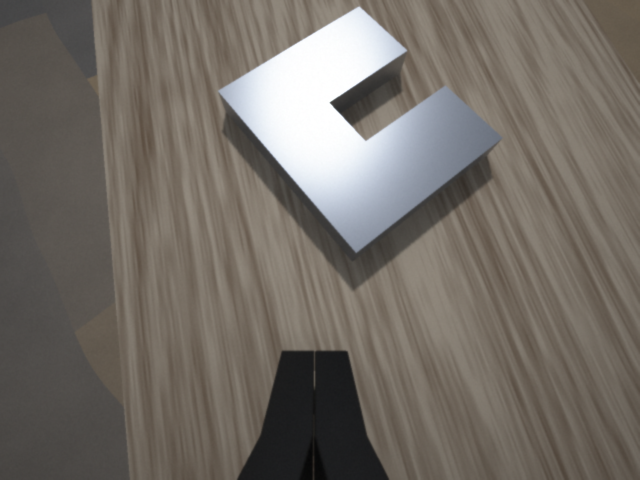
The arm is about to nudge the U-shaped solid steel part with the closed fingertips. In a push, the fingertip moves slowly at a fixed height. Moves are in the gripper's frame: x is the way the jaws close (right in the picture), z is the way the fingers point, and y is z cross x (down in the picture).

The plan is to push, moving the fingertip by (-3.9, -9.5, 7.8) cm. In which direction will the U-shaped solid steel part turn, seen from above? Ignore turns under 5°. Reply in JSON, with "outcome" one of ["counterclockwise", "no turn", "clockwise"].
{"outcome": "clockwise"}

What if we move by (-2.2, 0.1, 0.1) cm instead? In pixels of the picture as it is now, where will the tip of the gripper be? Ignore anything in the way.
(241, 372)

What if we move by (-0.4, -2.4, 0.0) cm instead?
(300, 301)
